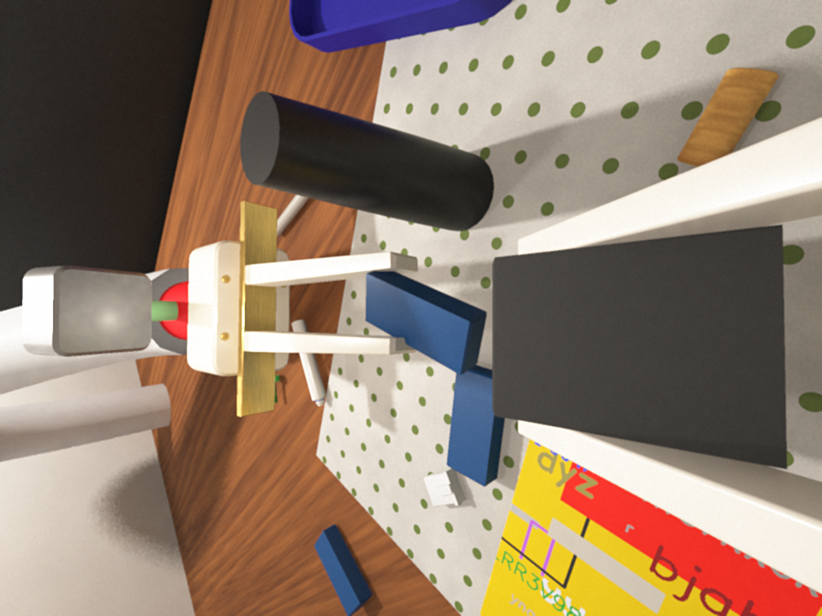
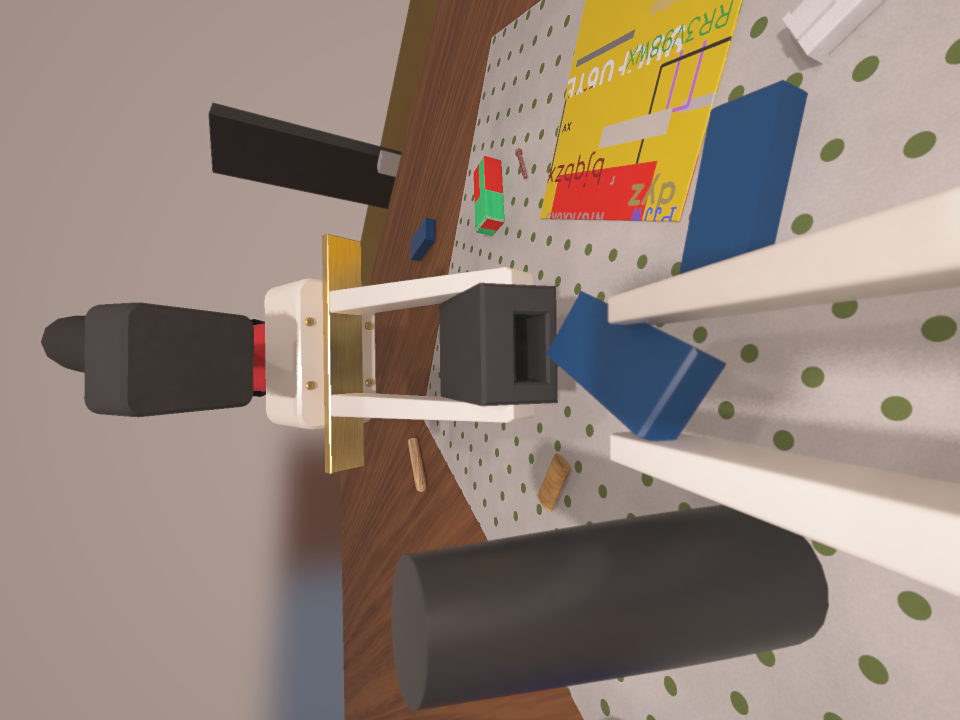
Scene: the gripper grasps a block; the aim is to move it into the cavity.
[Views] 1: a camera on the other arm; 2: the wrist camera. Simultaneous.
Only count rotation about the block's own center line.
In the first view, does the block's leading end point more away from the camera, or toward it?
toward
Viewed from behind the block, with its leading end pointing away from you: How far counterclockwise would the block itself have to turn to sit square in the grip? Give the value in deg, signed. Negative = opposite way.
22
